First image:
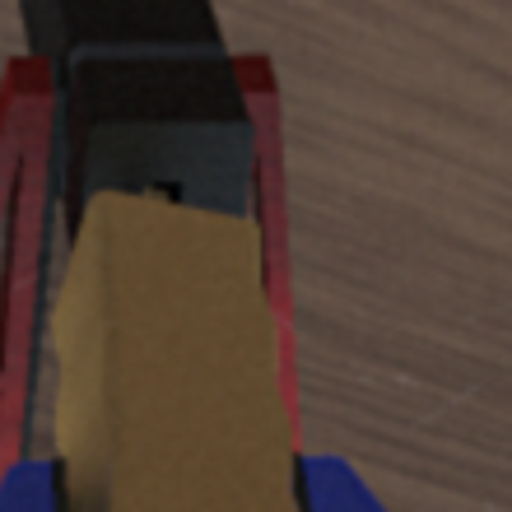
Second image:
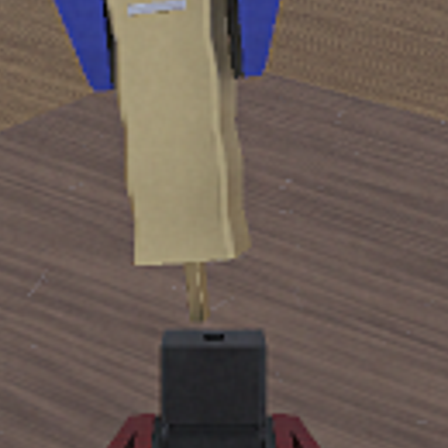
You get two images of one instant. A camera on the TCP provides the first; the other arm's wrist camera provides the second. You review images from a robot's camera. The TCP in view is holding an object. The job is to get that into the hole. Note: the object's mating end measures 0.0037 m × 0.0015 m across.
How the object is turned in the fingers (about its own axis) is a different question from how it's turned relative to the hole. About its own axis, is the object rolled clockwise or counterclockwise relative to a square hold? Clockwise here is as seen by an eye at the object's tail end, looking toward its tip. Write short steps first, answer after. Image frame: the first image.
Across its tip, its midline runs from [137, 209] to [160, 214]
Square in the fingers, that would run from [137, 212] to [161, 212]
So it's rolled about 16° clockwise
Final answer: Clockwise
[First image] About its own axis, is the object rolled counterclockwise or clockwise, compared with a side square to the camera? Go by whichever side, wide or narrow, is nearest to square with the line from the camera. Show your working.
Across its tip, its midline runs from [137, 209] to [160, 214]
Square to the camera, that would run from [137, 213] to [161, 211]
So it's rolled about 20° clockwise
Final answer: Clockwise
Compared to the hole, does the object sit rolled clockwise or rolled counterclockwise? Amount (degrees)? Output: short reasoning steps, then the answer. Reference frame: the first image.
Across its tip, its midline runs from [137, 209] to [160, 214]
Matched to the hole, that would run from [137, 211] to [161, 212]
So it's rolled about 11° clockwise
Final answer: 11° clockwise
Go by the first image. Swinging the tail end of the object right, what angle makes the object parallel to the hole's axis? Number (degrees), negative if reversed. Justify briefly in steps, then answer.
Tip at [149, 212]
20 mm back along its center line: [169, 423]
If it were straight, that would be at [203, 417]
The difference has a component of 34.3 px left
At about 17.52 px/mm, that's 34.3 / 17.52 = 2.0 mm
Its tail end leans asin(2.0 / 20) = 6° that way, so its tip points right
Final answer: 6
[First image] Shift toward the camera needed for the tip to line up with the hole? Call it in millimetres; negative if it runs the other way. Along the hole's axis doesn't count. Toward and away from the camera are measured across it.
-1.3
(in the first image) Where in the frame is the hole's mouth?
[165, 208]
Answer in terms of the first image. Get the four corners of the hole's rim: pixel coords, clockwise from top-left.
[152, 181], [183, 180], [178, 234], [147, 235]
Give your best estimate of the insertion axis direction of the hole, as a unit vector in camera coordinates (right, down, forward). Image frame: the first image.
[-0.10, -0.37, 0.92]
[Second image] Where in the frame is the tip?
[200, 319]
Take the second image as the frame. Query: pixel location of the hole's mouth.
[213, 337]
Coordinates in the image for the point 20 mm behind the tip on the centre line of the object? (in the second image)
[181, 131]
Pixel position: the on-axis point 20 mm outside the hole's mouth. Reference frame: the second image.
[213, 148]
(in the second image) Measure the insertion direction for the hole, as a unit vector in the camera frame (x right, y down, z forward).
[0.00, 0.99, 0.13]
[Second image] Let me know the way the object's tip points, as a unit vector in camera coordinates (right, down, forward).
[0.10, 0.98, 0.15]
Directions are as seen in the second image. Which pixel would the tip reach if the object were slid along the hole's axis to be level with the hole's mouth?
[200, 336]
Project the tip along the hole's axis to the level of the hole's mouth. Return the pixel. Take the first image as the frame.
[144, 196]
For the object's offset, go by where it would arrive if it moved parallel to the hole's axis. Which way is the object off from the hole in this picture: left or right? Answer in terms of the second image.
left
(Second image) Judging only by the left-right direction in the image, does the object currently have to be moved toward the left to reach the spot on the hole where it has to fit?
No
